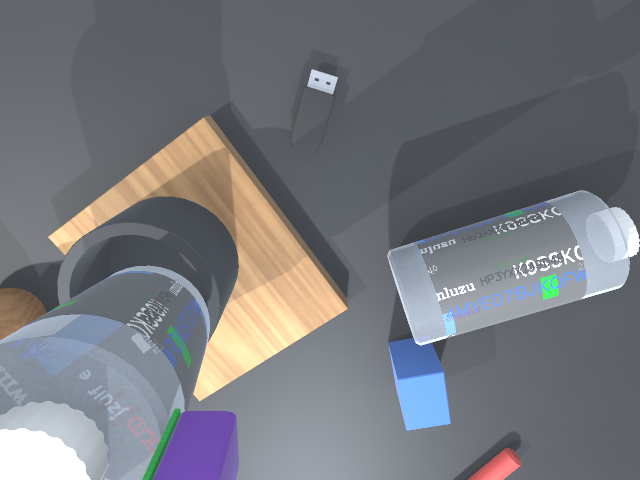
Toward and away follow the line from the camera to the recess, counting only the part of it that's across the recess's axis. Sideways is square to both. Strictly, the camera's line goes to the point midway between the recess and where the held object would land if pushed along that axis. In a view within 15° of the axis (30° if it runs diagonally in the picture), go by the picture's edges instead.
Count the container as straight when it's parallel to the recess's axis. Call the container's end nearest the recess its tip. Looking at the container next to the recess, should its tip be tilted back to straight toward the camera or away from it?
Its tip should be tilted back toward the camera.
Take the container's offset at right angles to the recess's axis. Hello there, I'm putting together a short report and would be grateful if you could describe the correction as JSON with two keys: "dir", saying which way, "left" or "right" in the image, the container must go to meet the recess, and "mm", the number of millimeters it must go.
{"dir": "left", "mm": 10.1}
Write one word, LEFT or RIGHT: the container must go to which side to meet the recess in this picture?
LEFT
